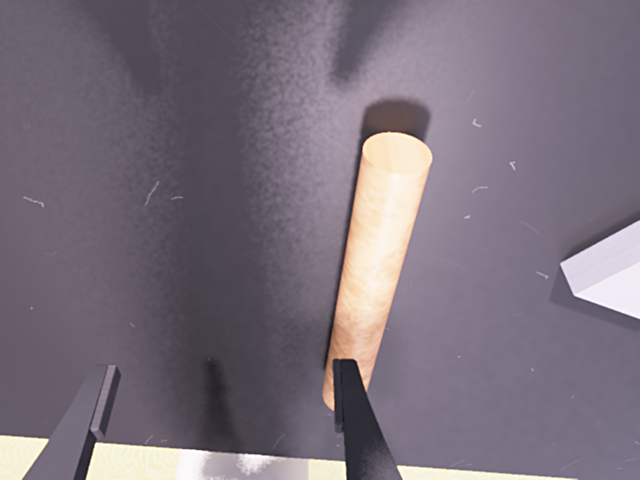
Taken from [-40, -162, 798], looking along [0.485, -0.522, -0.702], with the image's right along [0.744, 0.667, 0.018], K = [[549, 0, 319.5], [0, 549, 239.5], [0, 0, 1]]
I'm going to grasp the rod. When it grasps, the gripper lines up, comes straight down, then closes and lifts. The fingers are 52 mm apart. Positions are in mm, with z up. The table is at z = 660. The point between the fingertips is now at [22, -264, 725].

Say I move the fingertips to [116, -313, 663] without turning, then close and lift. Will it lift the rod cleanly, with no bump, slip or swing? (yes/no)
yes

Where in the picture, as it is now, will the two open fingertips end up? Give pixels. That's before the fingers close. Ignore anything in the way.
[293, 365] and [407, 362]

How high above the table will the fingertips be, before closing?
3 mm

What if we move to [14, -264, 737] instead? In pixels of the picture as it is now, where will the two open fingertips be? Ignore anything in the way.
[76, 401] and [309, 395]

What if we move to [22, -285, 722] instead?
[84, 389] and [278, 384]
